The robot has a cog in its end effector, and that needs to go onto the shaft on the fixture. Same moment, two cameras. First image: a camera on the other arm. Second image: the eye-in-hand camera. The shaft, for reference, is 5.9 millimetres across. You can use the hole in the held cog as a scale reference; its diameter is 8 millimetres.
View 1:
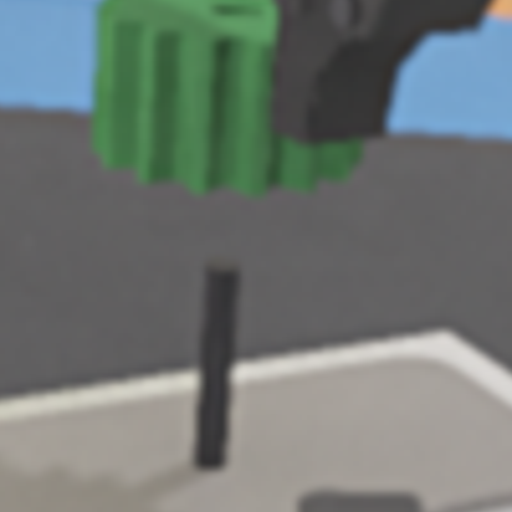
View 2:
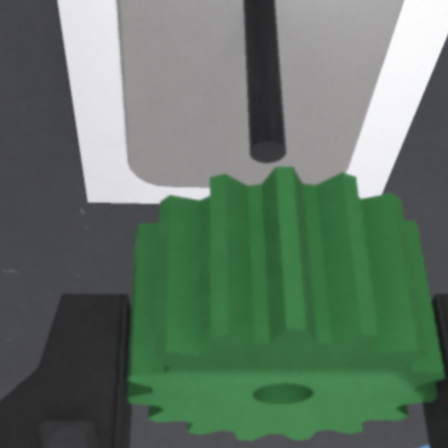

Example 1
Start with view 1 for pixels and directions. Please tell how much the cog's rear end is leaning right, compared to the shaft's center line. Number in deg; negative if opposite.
0
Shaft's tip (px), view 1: [223, 263]
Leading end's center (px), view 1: [226, 153]
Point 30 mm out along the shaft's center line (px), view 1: [235, 78]
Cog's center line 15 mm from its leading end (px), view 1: [232, 57]
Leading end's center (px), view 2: [274, 248]
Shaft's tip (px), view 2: [267, 152]
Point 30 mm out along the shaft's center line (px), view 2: [277, 324]
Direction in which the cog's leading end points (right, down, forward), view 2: [0.00, -0.83, 0.56]
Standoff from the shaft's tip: 18 mm
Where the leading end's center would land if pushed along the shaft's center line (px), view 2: [268, 150]
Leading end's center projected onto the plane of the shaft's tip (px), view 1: [219, 263]
